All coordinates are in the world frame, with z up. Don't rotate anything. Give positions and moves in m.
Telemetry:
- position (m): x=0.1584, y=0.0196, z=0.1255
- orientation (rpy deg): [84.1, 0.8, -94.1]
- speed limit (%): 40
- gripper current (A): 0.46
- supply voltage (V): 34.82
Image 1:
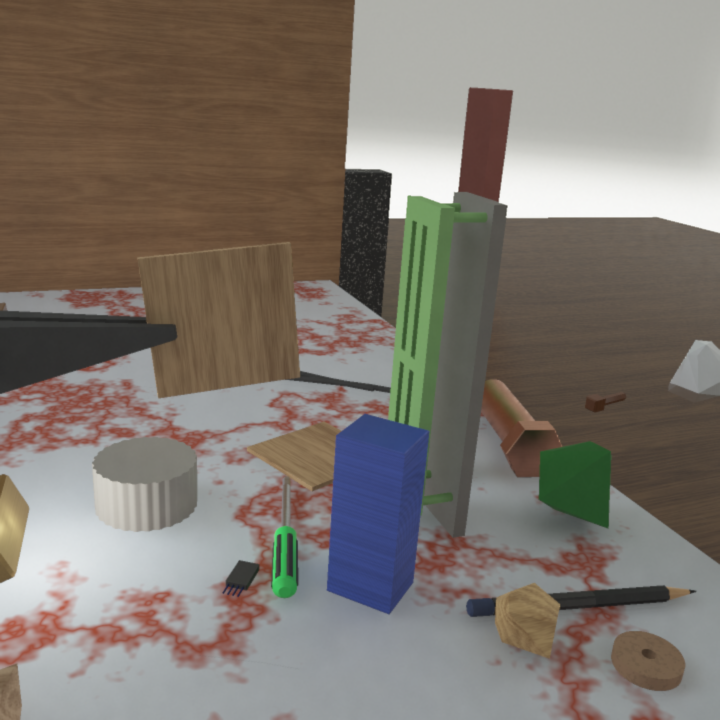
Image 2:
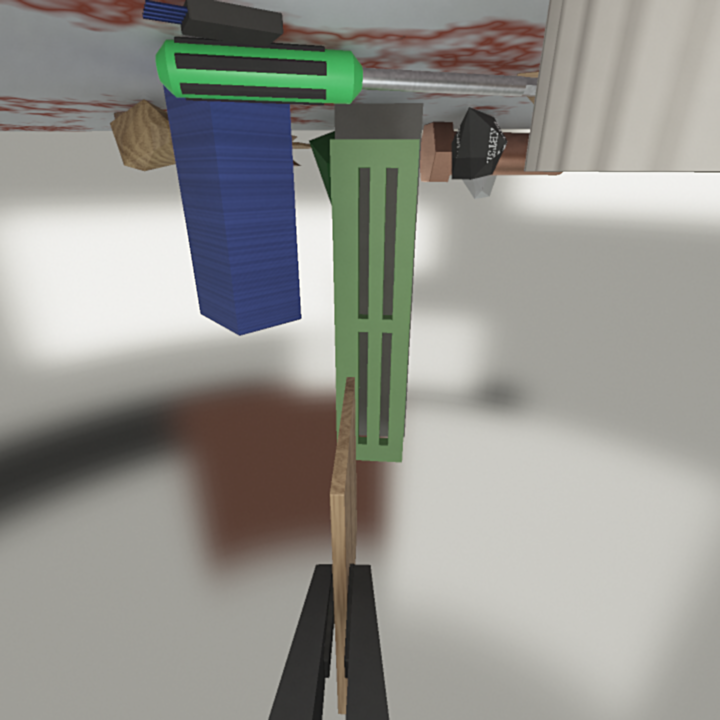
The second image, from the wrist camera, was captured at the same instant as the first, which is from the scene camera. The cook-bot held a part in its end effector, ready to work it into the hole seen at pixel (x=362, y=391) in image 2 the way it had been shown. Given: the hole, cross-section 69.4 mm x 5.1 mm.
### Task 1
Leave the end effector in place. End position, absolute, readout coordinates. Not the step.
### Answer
x=0.1584, y=0.0196, z=0.1255
